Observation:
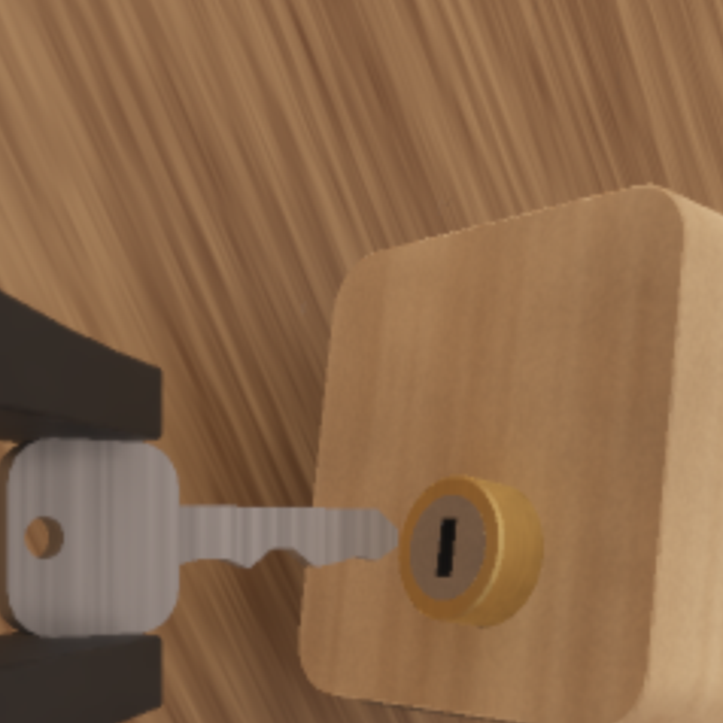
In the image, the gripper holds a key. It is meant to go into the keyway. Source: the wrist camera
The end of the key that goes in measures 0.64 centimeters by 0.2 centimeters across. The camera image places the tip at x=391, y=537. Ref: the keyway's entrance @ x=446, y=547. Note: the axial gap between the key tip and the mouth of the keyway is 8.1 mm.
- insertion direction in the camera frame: [0.79, 0.13, 0.59]

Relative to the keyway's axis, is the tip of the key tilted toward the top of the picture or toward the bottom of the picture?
up

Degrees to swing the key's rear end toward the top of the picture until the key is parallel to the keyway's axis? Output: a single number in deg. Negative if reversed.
+8

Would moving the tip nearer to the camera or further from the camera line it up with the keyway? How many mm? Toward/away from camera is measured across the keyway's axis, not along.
nearer, 0.6 mm

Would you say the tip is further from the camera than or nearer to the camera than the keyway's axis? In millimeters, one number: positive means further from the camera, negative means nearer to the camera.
+0.6
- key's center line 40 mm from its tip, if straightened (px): x=79, y=481
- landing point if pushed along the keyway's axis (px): x=443, y=547
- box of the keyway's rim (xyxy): [436, 517, 457, 577]
